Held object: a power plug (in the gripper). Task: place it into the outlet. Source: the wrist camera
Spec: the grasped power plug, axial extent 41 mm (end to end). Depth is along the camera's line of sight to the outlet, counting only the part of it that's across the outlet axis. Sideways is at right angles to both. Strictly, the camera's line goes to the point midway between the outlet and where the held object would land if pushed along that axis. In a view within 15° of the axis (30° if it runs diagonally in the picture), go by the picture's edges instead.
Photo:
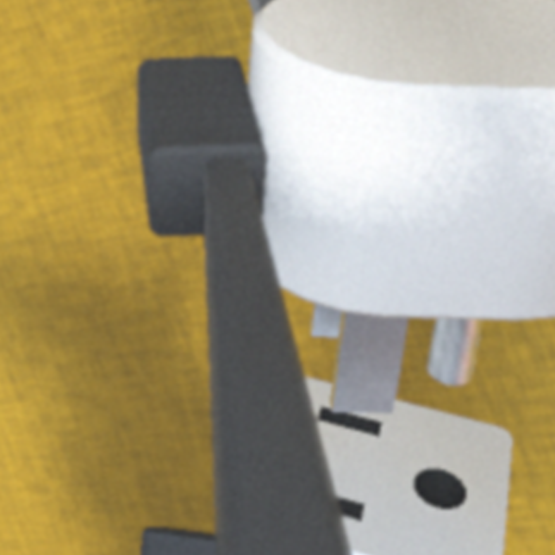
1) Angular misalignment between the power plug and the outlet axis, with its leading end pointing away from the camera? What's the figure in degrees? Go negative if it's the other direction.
-5
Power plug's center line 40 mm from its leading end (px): x=448, y=38

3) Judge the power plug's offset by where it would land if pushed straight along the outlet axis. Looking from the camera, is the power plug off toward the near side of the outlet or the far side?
Far side

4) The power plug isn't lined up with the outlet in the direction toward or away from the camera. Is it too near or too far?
Too far
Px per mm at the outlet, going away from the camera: 6.7
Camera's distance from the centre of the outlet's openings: 14.2 cm
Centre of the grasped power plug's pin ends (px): x=395, y=372
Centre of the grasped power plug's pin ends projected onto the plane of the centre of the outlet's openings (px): x=383, y=449
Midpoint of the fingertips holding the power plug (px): x=421, y=88
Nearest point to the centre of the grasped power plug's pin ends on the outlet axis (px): x=398, y=395

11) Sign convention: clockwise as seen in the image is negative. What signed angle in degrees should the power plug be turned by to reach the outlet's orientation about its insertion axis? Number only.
-20
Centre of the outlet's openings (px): x=385, y=473
